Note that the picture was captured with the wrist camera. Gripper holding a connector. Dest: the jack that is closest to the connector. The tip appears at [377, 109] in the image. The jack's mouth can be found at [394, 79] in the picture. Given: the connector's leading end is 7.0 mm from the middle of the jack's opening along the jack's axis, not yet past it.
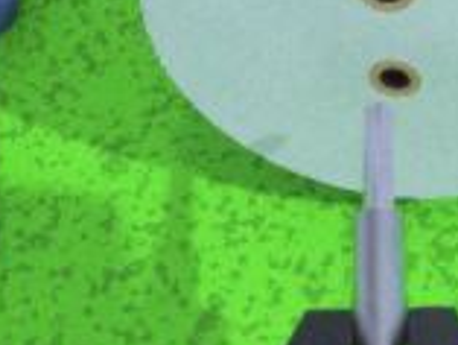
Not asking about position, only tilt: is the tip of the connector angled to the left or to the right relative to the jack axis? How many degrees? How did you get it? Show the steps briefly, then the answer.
Tip at [377, 109]
30 mm back along its center line: [380, 304]
If it were straight, that would be at [338, 303]
The difference has a component of 41.2 px to the right
At about 7.92 px/mm, that's 41.2 / 7.92 = 5.2 mm
Its rear end leans asin(5.2 / 30) = 10° that way, so its tip points to the left
So: 10° left
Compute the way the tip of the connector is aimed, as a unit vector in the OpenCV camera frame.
[0.01, -0.93, 0.37]
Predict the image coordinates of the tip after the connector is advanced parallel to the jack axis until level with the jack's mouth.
[386, 68]
